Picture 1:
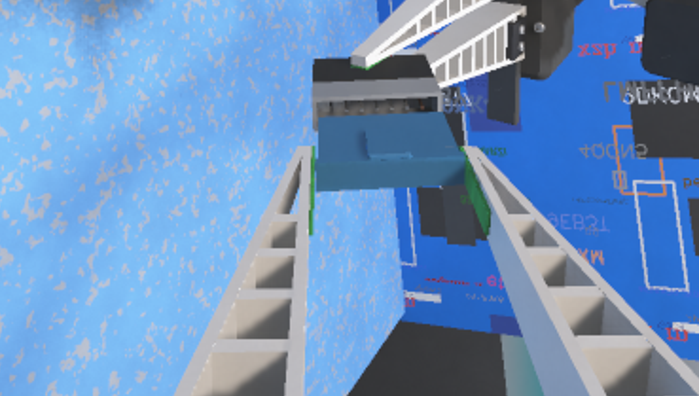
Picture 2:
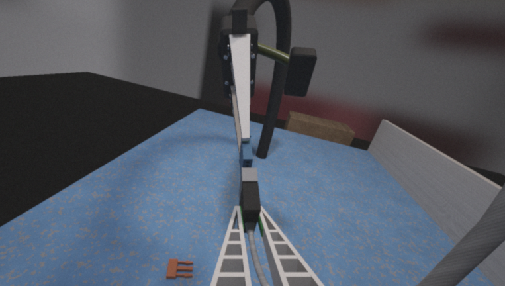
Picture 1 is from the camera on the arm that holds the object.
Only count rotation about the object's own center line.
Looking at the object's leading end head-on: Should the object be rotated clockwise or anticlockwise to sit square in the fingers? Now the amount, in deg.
3° anticlockwise
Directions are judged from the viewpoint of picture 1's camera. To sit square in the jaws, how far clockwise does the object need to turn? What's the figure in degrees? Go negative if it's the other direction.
3
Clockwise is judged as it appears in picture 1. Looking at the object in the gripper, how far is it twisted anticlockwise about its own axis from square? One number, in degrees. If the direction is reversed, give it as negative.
3
